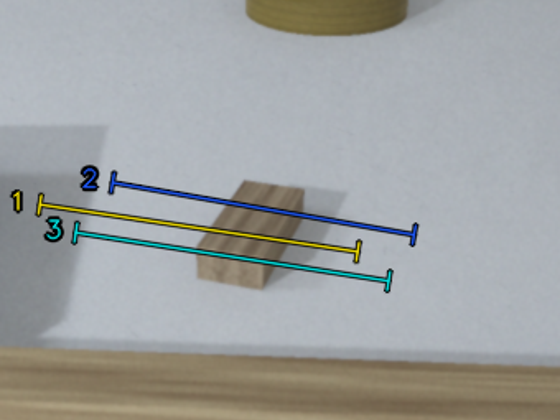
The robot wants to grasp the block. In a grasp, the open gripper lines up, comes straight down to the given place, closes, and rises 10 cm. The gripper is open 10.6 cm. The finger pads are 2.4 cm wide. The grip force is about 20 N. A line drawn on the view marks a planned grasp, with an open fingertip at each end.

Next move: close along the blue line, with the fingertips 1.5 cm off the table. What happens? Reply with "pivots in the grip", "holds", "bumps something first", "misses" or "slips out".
misses
